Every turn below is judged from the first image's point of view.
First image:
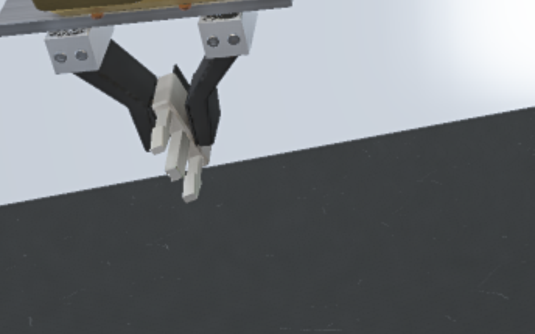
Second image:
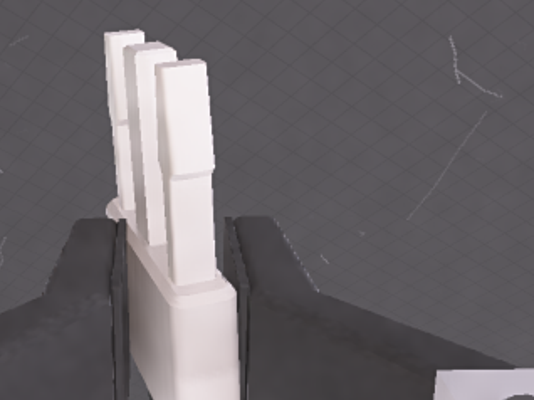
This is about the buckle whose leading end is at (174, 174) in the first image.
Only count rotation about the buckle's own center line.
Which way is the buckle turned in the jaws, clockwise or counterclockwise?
counterclockwise
